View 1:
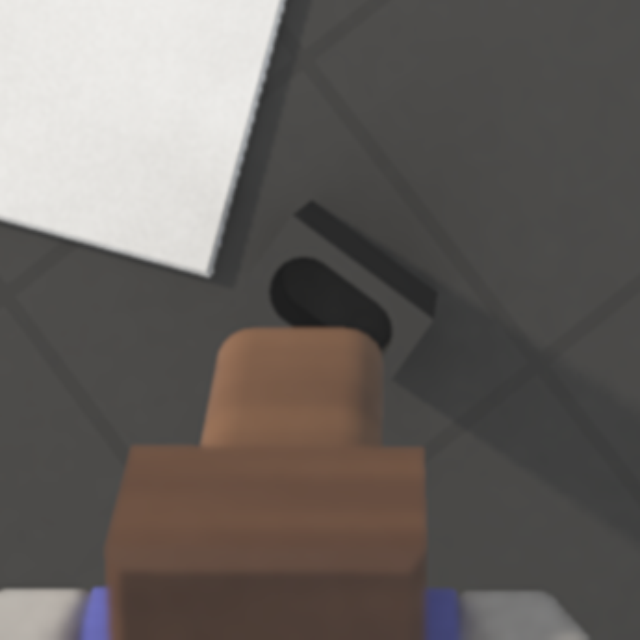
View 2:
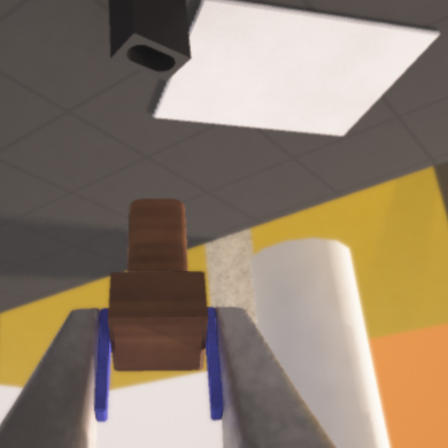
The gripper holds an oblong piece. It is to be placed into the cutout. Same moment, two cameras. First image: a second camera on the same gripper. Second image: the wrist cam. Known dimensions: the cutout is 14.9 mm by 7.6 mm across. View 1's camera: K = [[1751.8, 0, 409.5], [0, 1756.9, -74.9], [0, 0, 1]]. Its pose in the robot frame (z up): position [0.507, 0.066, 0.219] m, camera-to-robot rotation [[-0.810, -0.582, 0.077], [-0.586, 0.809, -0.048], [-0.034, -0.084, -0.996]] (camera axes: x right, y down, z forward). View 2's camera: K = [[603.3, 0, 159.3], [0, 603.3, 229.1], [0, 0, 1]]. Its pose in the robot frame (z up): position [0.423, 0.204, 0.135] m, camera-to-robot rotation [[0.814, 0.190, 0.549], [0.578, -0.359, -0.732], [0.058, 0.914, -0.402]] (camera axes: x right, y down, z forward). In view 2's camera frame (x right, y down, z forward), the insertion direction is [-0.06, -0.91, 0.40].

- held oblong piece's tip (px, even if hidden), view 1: (300, 358)
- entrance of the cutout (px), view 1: (330, 311)
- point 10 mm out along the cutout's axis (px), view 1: (323, 324)
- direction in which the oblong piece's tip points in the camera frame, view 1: [-0.01, -0.26, 0.97]
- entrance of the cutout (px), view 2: (151, 58)
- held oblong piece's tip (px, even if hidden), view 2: (156, 205)
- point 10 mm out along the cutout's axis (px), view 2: (153, 88)
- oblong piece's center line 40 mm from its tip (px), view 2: (158, 341)
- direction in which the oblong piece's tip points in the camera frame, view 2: [-0.01, -0.73, 0.69]
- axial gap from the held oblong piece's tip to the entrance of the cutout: 45 mm
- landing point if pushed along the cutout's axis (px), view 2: (147, 63)
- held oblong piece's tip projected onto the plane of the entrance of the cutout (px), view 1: (339, 293)
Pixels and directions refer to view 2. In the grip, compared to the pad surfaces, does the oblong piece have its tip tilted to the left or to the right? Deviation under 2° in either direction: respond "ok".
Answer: ok
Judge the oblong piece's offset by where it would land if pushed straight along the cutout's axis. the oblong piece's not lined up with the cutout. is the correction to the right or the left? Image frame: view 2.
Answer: to the right
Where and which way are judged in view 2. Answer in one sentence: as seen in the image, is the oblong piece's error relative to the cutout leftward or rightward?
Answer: Its error is leftward.
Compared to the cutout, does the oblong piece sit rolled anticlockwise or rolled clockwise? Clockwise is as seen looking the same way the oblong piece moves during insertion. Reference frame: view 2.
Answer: anticlockwise
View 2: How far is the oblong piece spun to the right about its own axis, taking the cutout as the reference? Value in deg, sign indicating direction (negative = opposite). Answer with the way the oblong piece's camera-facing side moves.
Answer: -35
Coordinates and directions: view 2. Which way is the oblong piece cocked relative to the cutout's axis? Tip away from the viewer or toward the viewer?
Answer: away
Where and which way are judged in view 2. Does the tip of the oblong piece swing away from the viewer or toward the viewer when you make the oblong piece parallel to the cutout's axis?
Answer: toward
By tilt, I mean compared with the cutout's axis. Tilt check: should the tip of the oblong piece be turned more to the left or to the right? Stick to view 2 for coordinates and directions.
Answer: left
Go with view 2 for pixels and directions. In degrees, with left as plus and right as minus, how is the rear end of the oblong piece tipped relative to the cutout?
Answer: +2°
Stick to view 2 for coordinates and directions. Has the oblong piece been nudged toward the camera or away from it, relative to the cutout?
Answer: Away from it
